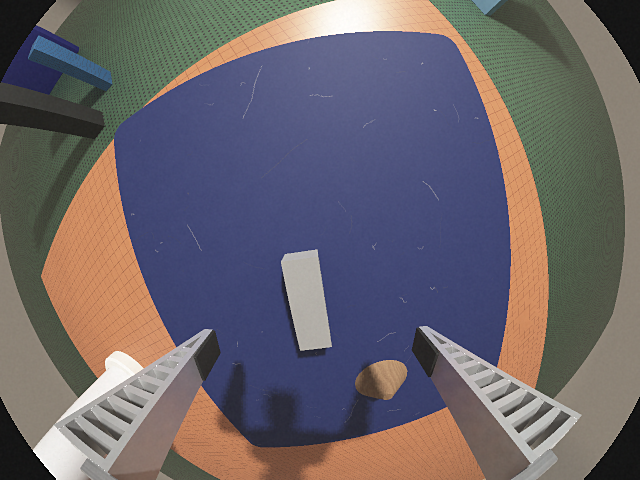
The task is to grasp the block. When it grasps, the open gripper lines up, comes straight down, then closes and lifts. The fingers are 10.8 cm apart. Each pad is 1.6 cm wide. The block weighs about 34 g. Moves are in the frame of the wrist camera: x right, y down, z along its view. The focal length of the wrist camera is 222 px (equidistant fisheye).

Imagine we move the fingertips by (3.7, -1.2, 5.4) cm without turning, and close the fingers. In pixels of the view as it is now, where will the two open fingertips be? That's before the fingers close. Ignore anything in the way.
(293, 299) and (429, 292)

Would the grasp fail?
Yes

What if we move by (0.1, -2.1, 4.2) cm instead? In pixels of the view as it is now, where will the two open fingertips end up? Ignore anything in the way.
(241, 289) and (394, 287)

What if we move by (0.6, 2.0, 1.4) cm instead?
(239, 360) and (409, 355)
